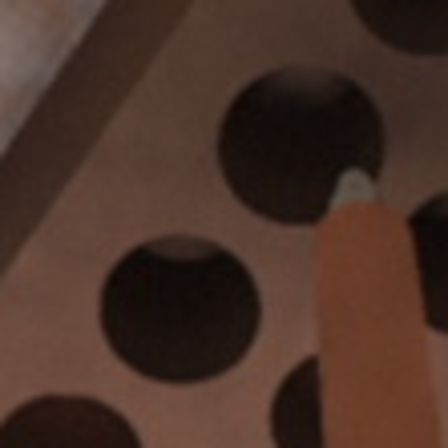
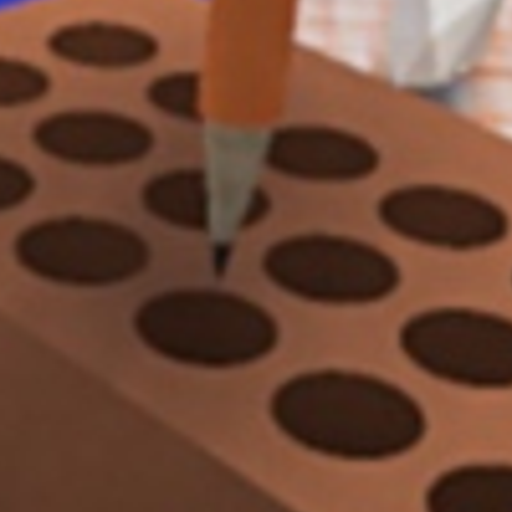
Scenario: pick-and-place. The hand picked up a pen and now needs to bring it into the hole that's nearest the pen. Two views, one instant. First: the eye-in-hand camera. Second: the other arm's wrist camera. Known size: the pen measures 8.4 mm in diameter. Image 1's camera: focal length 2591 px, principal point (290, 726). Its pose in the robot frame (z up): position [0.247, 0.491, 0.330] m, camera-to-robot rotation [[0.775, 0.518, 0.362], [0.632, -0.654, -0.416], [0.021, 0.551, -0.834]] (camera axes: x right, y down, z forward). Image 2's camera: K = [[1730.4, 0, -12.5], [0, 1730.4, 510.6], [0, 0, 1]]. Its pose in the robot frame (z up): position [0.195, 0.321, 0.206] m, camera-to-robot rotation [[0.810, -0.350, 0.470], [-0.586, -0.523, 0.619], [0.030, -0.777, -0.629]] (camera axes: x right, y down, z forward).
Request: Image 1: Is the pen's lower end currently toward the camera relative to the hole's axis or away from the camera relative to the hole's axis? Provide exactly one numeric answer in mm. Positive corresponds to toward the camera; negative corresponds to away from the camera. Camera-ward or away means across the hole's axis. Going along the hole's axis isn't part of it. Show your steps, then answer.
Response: Image 1: leading end at (352, 163), hole at (301, 147)
Image 2: leading end at (218, 276), hole at (206, 326)
Let g be the gap along the axis, d the offset away from image 1's camera, and s the offset to the right in image 1
s ≈ 4.4 mm
In image 1 it looks 1.7 mm out along the axis: 0.36 g + 0.93 d - 0.02 s = 1.7
In image 2 it looks 5.3 mm out along the axis: 0.84 g + 0.54 s = 5.3
Solving: g = 3.5 mm, d = 0.6 mm
Answer: -0.6
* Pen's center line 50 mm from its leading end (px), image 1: (380, 418)
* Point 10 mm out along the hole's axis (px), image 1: (304, 189)
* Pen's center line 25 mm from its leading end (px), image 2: (248, 51)
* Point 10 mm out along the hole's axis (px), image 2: (217, 242)
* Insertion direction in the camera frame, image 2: [-0.03, 0.78, 0.63]
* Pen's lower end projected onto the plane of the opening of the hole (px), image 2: (214, 305)
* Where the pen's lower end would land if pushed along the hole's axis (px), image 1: (350, 148)

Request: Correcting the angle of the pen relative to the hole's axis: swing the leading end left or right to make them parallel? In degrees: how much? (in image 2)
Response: 0°
